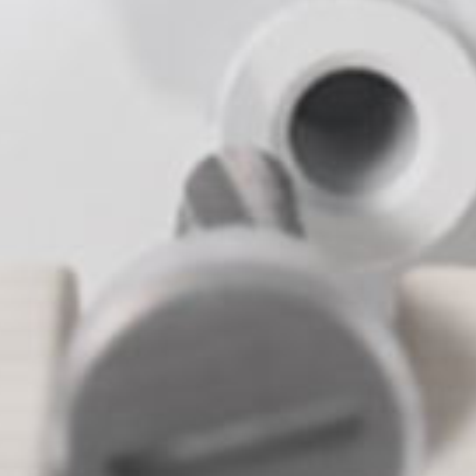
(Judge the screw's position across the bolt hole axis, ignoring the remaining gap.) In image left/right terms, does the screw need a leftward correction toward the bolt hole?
No
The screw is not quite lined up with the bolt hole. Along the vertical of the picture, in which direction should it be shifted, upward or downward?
Upward
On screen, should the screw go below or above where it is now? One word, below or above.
above
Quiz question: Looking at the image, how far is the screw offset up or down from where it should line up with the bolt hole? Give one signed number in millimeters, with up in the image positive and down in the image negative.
-5 mm
